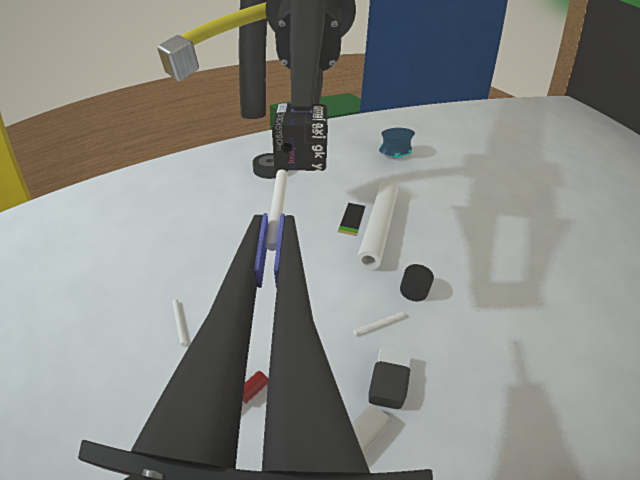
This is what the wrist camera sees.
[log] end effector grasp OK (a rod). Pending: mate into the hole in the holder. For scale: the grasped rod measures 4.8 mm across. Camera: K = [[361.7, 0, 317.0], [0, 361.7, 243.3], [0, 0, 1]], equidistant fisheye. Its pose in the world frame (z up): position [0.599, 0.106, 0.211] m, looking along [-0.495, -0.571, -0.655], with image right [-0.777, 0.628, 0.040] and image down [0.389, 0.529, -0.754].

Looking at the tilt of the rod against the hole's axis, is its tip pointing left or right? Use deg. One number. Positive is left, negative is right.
0
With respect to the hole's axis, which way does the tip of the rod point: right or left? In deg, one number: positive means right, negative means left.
0
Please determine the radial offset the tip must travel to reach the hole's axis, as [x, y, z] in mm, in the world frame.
[-0.1, -0.3, -2.5]
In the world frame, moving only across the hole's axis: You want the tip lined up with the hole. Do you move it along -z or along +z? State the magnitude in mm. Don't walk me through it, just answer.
2.5 mm -z
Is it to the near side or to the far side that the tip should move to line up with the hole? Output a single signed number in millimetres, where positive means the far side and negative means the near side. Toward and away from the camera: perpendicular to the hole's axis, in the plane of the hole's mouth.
2.5
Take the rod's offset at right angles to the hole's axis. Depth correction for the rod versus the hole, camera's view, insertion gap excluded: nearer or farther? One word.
farther
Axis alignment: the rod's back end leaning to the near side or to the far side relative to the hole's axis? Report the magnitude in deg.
1° to the far side
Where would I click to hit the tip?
(282, 173)
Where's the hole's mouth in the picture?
(286, 147)
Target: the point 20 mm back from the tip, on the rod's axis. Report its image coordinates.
(277, 203)
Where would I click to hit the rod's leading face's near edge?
(282, 169)
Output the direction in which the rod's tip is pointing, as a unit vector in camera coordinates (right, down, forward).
[0.02, -0.74, 0.67]
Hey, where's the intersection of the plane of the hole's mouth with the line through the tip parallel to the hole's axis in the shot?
(286, 143)
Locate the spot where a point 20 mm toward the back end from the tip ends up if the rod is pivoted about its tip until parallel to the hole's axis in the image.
(278, 202)
